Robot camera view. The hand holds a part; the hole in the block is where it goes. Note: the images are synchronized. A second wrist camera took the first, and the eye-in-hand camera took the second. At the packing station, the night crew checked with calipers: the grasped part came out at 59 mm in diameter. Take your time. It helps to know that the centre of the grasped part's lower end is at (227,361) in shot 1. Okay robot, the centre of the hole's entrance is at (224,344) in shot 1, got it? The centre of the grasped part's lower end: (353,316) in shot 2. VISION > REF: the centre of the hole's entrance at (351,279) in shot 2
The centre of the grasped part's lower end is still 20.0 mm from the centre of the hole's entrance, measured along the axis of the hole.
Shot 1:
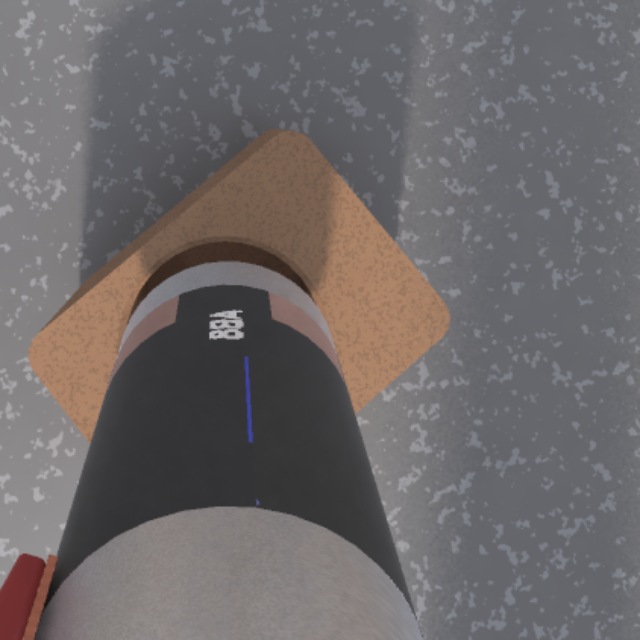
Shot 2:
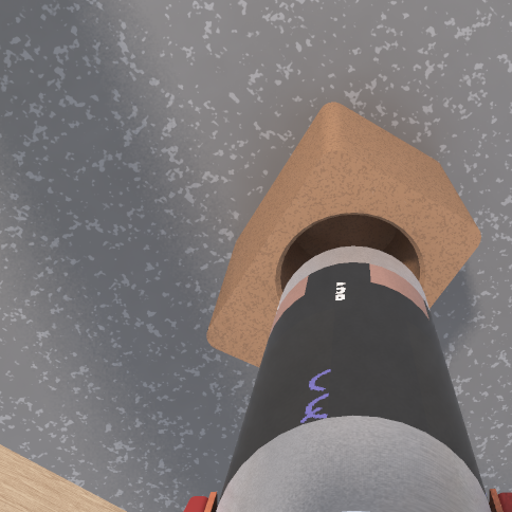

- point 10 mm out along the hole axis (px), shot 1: (224,356)
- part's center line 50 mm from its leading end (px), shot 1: (227,495)
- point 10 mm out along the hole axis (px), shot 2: (352,295)
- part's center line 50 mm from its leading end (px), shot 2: (353,409)
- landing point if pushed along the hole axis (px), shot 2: (350,283)
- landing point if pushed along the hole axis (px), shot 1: (227,338)
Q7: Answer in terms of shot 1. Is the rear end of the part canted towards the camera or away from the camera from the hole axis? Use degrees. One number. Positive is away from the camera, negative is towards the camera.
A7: 11
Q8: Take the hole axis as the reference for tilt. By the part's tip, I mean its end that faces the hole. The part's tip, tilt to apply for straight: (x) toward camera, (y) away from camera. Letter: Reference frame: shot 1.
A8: y
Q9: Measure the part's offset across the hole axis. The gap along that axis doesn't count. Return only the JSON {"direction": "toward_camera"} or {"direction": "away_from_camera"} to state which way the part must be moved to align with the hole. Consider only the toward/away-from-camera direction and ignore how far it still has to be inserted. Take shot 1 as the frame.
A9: {"direction": "away_from_camera"}
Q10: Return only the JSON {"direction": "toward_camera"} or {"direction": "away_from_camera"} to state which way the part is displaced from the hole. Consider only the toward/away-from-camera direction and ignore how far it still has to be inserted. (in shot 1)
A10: {"direction": "toward_camera"}
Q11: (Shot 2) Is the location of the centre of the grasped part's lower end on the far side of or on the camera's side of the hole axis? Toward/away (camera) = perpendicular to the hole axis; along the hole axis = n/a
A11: far side
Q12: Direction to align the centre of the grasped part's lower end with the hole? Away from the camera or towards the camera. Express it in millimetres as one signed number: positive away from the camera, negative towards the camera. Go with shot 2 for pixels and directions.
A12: -2
